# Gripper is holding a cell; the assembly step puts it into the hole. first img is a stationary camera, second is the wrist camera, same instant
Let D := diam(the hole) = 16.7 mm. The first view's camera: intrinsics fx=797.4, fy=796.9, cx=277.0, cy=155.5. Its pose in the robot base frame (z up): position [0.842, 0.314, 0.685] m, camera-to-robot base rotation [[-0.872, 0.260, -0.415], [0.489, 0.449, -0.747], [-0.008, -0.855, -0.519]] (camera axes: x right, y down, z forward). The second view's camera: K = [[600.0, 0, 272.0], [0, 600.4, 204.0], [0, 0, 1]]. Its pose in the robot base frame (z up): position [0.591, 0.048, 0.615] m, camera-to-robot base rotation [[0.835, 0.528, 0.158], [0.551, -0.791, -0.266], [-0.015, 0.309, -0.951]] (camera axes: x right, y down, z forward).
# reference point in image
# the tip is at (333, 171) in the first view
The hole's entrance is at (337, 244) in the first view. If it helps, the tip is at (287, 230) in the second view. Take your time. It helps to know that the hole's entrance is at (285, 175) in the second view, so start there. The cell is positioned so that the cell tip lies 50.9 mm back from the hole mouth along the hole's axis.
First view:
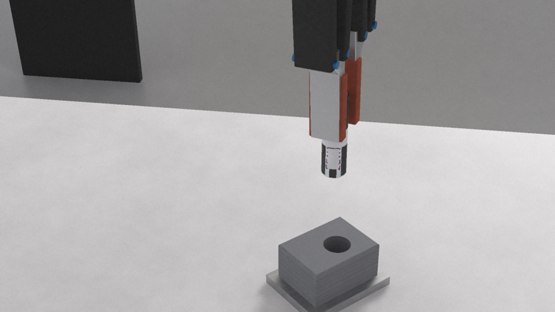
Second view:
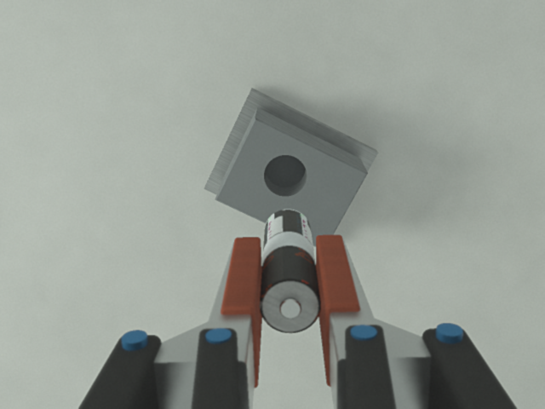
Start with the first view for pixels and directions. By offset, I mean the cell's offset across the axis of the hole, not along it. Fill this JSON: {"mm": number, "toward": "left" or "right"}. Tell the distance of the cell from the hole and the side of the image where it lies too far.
{"mm": 3, "toward": "left"}

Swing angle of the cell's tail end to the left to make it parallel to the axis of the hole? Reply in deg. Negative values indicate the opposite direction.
-0.2

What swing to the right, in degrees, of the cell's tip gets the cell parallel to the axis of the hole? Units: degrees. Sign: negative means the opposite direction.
-0.2

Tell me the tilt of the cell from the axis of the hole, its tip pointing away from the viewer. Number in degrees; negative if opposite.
0.2

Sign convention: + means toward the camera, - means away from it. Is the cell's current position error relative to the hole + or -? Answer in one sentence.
The error is -.

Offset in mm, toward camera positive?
-1 mm
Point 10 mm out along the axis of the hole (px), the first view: (337, 230)
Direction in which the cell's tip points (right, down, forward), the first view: [0.01, 0.85, 0.52]
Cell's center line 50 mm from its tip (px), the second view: (290, 306)
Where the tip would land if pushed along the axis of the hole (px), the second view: (286, 184)
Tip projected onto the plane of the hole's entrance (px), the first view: (331, 243)
